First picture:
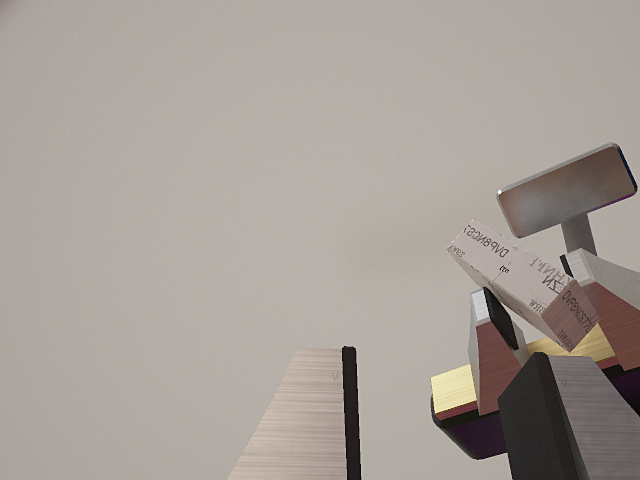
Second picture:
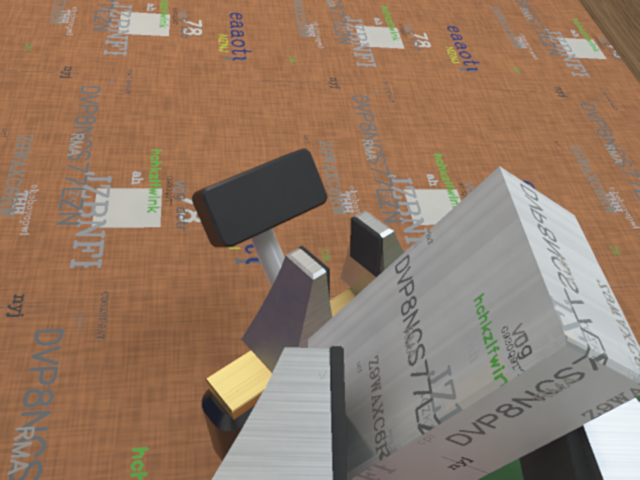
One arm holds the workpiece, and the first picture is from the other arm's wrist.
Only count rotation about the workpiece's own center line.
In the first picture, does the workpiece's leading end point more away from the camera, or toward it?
toward
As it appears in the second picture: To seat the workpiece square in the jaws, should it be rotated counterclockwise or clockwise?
counterclockwise
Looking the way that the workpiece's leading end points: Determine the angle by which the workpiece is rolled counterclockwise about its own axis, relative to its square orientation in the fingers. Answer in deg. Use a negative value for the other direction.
-31
